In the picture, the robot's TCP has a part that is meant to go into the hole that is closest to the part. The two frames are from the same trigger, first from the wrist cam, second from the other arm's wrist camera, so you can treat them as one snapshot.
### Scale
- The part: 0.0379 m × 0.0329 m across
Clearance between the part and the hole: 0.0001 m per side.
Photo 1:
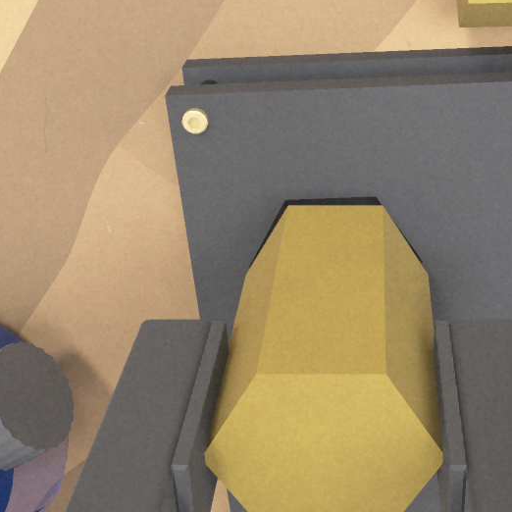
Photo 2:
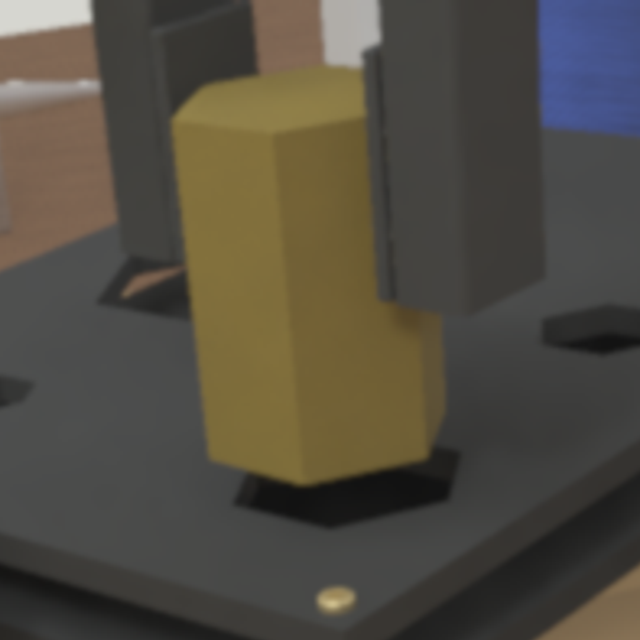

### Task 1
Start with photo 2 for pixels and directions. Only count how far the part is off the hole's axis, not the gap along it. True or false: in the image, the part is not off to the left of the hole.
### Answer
False
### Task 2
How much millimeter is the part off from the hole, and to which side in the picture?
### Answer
2.4 mm to the left
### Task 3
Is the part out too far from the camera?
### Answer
No
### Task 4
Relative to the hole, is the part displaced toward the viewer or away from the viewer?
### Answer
Toward the viewer
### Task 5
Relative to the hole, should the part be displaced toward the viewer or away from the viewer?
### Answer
Away from the viewer
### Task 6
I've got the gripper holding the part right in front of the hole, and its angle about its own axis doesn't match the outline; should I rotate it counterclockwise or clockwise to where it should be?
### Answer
Rotate it 3° counterclockwise.
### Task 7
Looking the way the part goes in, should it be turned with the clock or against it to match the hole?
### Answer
Against it
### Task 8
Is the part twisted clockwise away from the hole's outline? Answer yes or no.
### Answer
Yes
